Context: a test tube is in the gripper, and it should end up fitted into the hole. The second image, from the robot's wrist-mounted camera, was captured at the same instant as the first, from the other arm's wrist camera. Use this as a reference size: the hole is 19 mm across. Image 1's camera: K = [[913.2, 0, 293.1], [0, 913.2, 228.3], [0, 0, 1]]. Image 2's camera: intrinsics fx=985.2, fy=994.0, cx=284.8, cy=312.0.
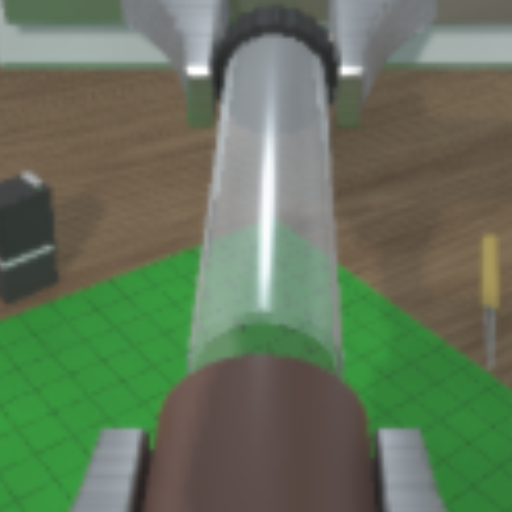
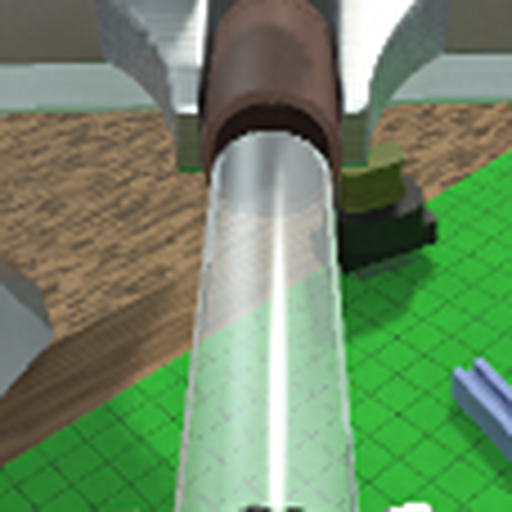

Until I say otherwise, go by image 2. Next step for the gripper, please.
It's lined up and straight, so guide it straight in.
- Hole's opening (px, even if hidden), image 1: (263, 428)
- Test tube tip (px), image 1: (265, 376)
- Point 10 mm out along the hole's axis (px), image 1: (265, 363)
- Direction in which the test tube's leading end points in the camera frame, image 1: [0.00, 0.59, -0.81]
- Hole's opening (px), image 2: (271, 157)
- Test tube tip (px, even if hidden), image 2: (271, 182)
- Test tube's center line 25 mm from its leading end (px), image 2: (269, 276)
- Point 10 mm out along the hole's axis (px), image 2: (271, 188)
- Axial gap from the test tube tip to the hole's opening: 8 mm
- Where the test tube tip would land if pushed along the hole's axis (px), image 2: (271, 157)
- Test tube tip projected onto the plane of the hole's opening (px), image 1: (263, 428)
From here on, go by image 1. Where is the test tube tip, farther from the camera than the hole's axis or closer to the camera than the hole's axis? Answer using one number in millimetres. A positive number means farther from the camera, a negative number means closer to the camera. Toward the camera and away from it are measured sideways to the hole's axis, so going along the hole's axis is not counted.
0
